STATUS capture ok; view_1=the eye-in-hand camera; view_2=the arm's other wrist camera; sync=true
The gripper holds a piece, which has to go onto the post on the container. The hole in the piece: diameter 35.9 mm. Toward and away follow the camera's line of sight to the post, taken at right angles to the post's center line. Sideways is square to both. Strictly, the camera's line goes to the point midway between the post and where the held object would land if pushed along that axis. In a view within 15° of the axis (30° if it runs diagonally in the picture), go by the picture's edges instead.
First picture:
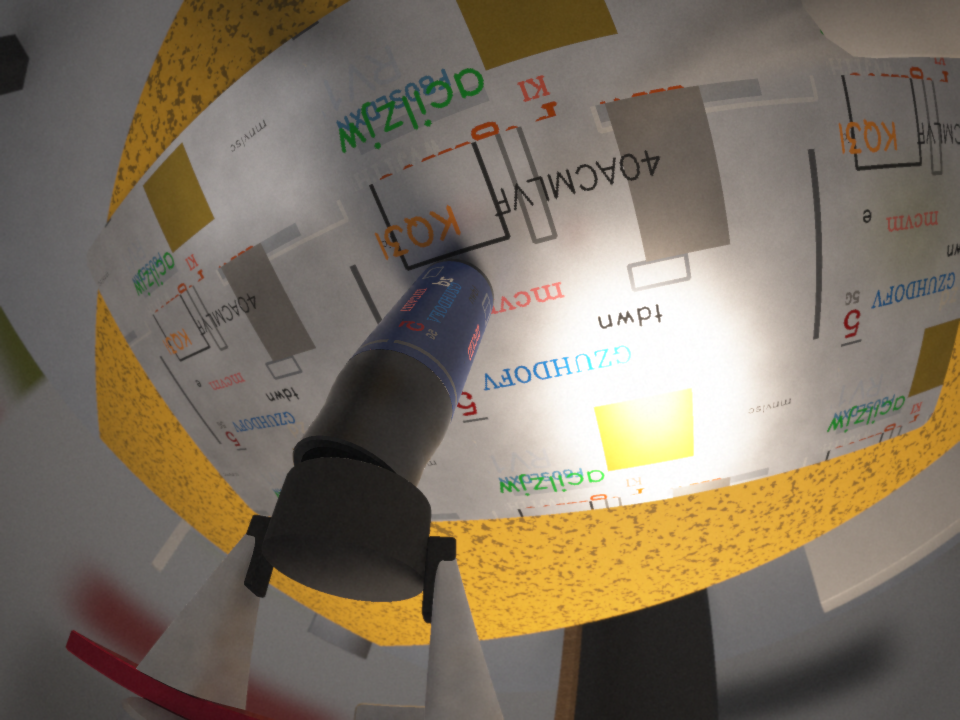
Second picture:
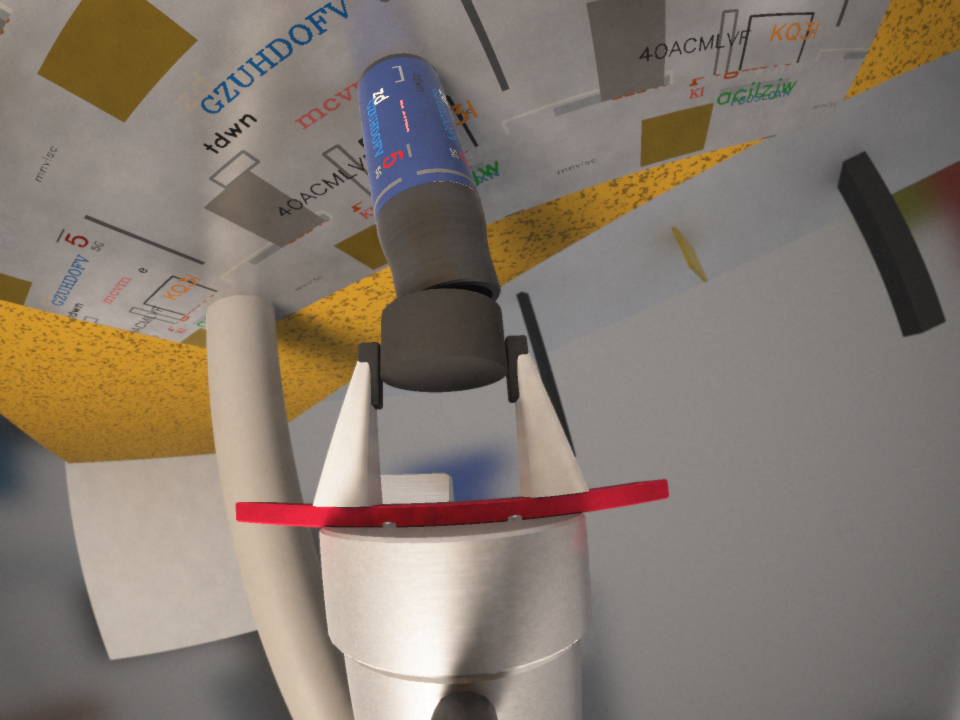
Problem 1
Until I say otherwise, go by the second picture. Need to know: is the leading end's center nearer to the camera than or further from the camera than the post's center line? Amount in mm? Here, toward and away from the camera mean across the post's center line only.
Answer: nearer, 1.8 mm

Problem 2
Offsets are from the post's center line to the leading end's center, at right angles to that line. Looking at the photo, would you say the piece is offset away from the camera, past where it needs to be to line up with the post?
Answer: No

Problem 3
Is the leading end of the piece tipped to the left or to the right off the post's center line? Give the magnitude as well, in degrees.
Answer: right, 10°

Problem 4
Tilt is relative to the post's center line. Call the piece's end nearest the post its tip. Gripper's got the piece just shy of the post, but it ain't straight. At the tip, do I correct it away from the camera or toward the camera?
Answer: Toward
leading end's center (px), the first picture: (356, 503)
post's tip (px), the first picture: (347, 485)
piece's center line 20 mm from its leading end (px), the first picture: (342, 571)
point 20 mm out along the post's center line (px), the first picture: (316, 544)
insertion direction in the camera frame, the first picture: [0.19, -0.54, 0.82]
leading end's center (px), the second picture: (441, 316)
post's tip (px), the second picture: (451, 305)
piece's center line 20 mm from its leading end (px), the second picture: (444, 374)
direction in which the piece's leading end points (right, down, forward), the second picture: [-0.07, -0.95, 0.31]
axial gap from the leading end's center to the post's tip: 4.0 mm
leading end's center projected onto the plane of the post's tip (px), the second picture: (439, 306)
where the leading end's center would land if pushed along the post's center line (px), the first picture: (362, 492)
